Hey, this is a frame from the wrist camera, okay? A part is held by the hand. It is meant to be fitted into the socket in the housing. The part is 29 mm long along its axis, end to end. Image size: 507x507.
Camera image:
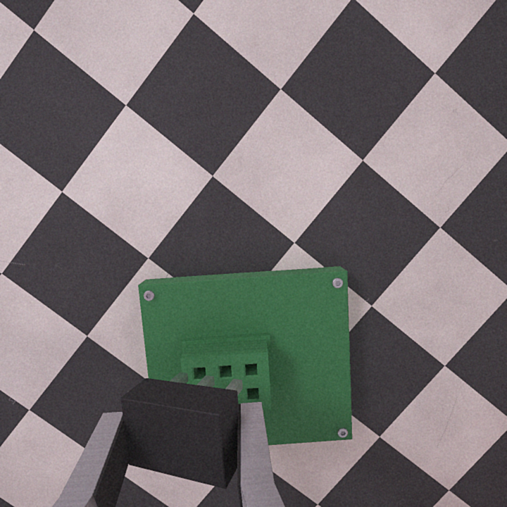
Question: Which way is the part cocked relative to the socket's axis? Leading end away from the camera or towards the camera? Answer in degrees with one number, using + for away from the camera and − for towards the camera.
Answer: -5

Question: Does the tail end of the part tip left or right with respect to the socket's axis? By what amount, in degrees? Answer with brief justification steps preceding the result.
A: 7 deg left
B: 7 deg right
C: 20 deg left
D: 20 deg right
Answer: Leading end at [211, 394]
20 mm back along its center line: [185, 425]
If it were straight, that would be at [205, 425]
The difference has a component of 20.4 px left
At about 2.91 px/mm, that's 20.4 / 2.91 = 7.0 mm
Its tail end leans asin(7.0 / 20) = 20° that way, so its leading end points right
Answer: C

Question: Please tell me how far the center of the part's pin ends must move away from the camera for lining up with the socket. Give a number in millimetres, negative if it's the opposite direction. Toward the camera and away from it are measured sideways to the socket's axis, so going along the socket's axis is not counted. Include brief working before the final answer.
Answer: Leading end at [211, 394], socket at [226, 384]
Gap along the axis ≈ 22.4 mm
Pushed straight in, it lands at [216, 368]
Its miss has a component of 14.7 px towards the camera
Scale that way ≈ 2.03 px/mm
Offset = 14.7 / 2.03 = 7.2 mm
Answer: 7.2

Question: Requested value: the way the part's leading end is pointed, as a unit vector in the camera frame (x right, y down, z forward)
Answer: [0.34, -0.15, 0.93]

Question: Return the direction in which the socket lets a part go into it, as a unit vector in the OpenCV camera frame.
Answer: [-0.02, -0.13, 0.99]

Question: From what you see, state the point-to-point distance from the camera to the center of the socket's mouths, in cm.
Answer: 17.4 cm

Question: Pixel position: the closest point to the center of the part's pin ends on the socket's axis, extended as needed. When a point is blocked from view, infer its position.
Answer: [223, 412]
